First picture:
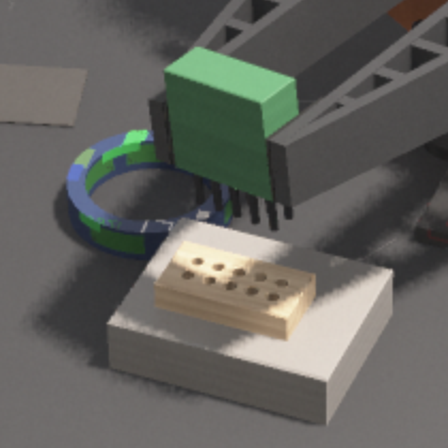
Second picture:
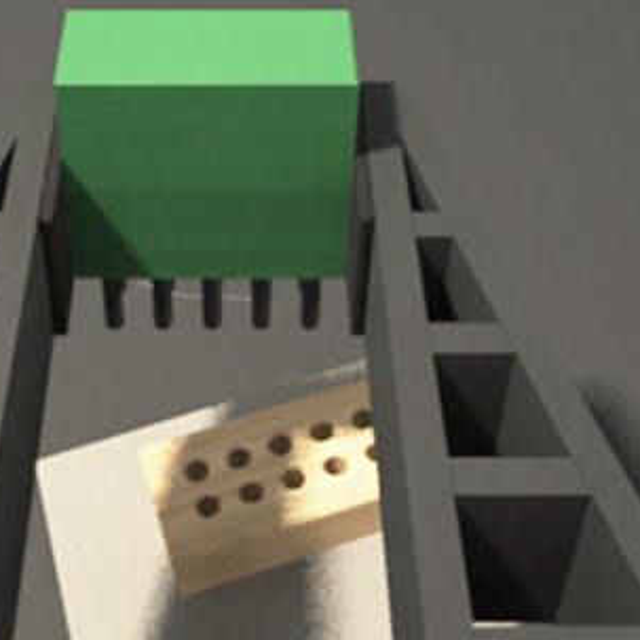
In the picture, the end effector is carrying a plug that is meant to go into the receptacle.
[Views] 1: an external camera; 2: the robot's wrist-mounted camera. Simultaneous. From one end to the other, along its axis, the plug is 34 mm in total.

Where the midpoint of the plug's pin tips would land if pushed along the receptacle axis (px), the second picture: [239, 444]
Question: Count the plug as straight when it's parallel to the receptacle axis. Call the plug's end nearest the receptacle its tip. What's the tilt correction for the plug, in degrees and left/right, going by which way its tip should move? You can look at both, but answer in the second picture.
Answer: 7° right
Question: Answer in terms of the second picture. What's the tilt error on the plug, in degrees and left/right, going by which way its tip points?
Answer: 7° left
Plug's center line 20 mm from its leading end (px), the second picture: [209, 161]
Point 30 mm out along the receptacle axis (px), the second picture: [257, 276]
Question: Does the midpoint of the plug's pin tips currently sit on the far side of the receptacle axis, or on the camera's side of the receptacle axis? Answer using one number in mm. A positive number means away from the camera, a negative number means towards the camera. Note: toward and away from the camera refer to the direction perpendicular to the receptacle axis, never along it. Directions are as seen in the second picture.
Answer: +3.4
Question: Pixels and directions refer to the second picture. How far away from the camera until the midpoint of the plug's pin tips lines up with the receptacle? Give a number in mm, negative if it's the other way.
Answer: -3.4
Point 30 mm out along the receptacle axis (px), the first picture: [232, 170]
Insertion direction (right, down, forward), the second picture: [0.12, 0.77, 0.62]
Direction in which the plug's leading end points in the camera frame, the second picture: [0.00, 0.77, 0.64]
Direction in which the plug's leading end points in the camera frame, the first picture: [0.09, 0.79, 0.61]
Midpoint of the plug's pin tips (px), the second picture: [212, 304]
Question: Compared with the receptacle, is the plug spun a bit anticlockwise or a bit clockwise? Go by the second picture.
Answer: clockwise
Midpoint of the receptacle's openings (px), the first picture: [234, 278]
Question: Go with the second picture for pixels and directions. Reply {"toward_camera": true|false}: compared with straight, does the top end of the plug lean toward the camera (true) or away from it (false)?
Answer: {"toward_camera": true}
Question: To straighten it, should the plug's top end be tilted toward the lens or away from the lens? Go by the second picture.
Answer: Away from the lens, 2 degrees.
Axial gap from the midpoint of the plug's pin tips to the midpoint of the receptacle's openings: 23.6 mm
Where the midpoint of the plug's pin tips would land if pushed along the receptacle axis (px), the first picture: [246, 294]
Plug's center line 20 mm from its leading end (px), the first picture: [235, 130]
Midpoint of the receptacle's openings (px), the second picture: [286, 460]
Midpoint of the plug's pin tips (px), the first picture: [244, 209]
